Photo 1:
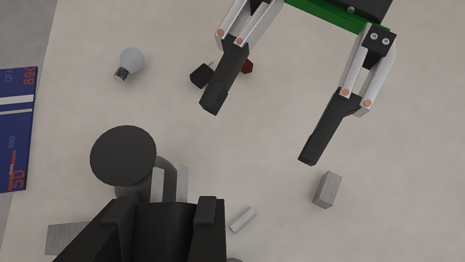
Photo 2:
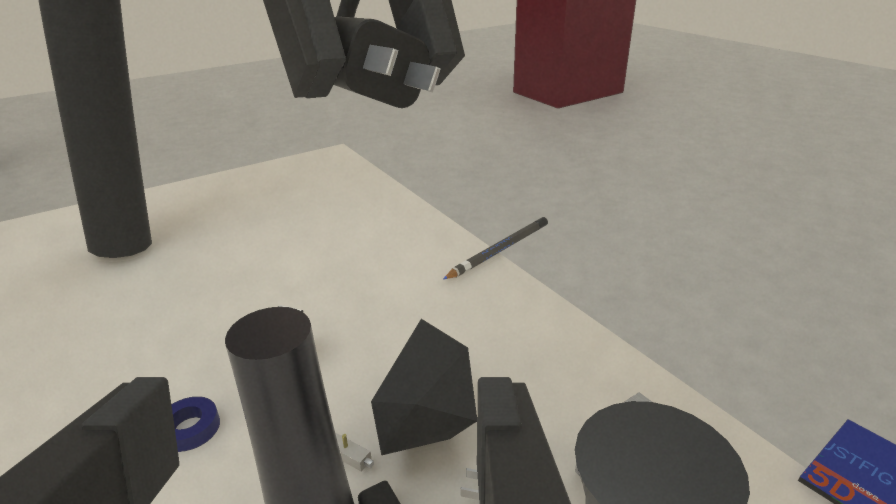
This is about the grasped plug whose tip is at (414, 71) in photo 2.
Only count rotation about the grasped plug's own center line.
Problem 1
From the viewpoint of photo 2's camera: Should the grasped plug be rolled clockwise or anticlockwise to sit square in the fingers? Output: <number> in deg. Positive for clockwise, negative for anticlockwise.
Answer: -22.9
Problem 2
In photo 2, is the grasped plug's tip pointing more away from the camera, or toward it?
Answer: Toward
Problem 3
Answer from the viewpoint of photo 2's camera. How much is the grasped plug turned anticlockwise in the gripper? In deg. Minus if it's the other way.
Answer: -22.9
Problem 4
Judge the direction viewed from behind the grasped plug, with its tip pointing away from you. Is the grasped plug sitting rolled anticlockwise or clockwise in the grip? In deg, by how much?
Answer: Anticlockwise, 22.9°
